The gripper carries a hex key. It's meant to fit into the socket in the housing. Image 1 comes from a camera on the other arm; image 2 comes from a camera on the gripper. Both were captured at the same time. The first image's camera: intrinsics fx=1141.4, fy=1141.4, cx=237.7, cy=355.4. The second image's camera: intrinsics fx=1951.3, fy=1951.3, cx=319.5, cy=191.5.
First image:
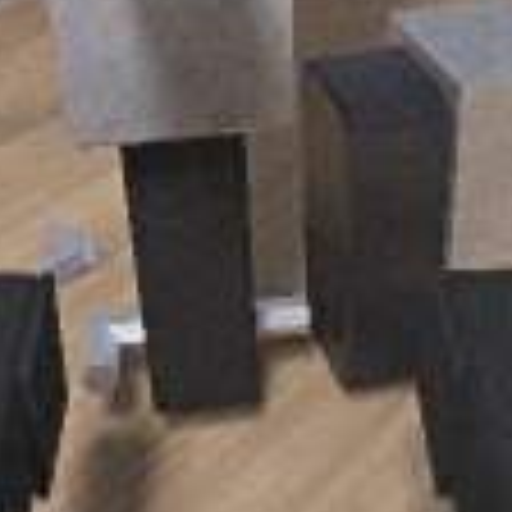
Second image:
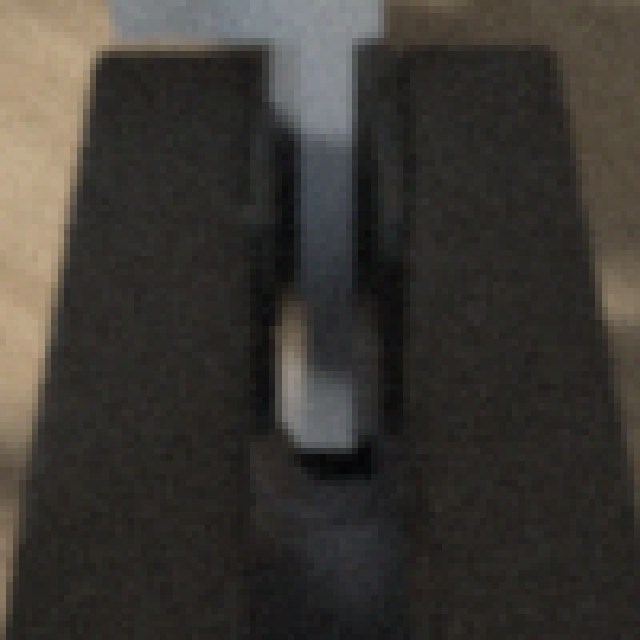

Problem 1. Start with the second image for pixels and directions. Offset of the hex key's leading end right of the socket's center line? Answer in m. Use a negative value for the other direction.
-0.0007
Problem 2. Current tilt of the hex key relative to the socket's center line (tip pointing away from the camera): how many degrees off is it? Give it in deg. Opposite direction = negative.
1
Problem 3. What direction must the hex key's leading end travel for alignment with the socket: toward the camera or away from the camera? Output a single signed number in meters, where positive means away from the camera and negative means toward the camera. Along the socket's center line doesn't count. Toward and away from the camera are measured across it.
0.0000
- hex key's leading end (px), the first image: (308, 313)
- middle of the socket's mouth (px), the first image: (321, 309)
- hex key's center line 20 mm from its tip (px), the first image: (196, 324)
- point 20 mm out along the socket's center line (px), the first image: (212, 328)
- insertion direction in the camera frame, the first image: [0.97, -0.18, 0.14]
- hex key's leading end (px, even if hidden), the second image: (328, 424)
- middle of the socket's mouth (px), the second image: (341, 448)
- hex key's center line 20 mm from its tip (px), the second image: (326, 210)
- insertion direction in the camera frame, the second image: [0.13, 0.79, 0.60]
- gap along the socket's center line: 0.0026 m
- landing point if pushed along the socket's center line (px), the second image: (332, 449)
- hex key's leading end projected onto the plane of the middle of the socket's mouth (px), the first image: (322, 311)
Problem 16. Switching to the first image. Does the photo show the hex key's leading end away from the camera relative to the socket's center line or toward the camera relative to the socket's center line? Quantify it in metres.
toward, 0.0006 m
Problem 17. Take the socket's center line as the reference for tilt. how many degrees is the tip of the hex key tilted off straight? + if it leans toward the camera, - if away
+6°
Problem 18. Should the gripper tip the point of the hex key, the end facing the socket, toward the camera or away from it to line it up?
Away from it
